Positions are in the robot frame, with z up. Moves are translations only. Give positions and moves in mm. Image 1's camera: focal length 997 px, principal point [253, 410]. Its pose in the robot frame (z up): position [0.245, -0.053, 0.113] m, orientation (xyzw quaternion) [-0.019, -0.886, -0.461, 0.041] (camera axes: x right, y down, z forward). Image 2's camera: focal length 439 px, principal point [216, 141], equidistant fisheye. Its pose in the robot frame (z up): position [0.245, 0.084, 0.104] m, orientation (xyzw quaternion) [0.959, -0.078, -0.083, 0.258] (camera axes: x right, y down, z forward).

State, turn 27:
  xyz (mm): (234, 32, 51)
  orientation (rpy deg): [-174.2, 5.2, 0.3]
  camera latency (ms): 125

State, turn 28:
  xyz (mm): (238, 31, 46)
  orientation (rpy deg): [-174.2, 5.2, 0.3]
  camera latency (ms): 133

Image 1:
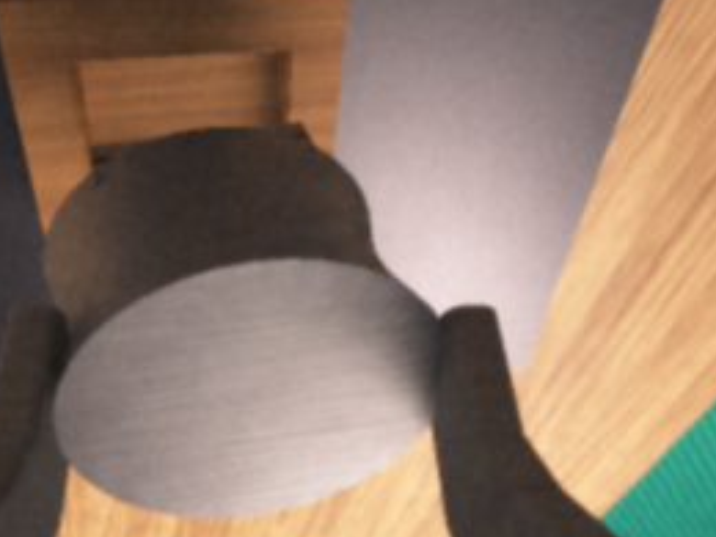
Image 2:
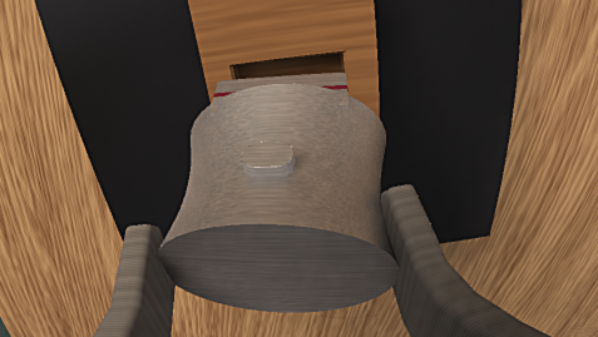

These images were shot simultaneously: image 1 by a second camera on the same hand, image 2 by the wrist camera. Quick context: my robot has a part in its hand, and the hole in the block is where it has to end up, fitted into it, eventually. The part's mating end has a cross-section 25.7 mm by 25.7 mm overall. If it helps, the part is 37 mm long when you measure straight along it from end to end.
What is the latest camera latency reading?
133 ms
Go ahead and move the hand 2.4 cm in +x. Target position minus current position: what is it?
(24, 0, 0)
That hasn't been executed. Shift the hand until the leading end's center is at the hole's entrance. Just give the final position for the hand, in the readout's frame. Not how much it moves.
(239, 28, 35)
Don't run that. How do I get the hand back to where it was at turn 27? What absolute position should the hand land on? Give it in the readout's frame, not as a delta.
(234, 32, 51)
